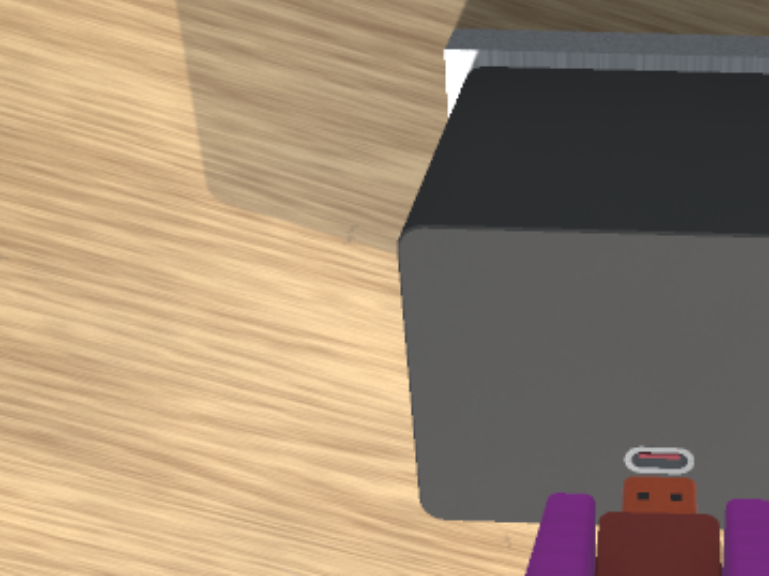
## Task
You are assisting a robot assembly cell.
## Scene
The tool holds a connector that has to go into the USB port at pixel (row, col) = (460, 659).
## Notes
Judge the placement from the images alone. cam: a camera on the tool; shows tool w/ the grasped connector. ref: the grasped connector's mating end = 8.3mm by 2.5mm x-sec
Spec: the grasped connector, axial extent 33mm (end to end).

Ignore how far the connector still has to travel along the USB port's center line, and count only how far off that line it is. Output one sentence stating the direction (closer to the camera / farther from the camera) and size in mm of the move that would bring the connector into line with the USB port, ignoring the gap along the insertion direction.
Move it 36.5 mm farther from the camera.

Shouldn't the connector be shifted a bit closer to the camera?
No

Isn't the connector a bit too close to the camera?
Yes
